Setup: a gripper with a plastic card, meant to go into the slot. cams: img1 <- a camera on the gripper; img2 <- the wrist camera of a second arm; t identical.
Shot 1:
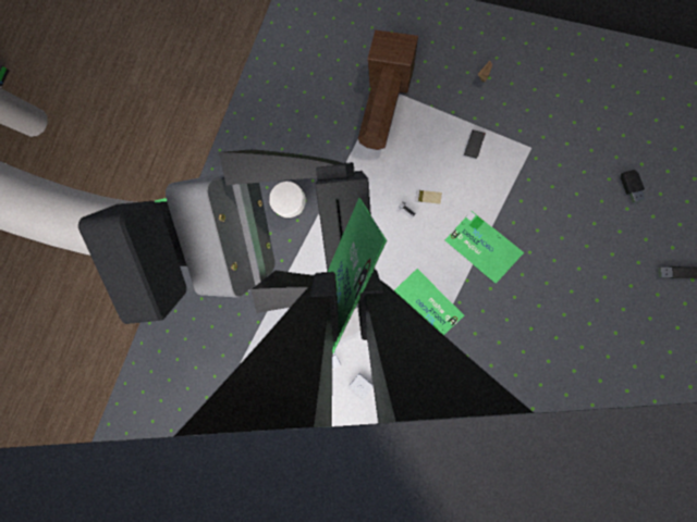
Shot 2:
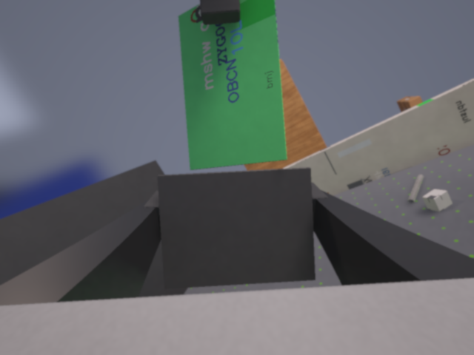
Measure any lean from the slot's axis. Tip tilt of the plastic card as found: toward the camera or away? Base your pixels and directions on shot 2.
As found, the tip is tilted 1.6° toward the camera.
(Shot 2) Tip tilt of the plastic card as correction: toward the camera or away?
As correction, the tip should be tilted 1.6° away from the camera.
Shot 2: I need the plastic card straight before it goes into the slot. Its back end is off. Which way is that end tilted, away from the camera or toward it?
Away from the camera.
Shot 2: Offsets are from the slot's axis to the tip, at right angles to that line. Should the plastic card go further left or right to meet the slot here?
right
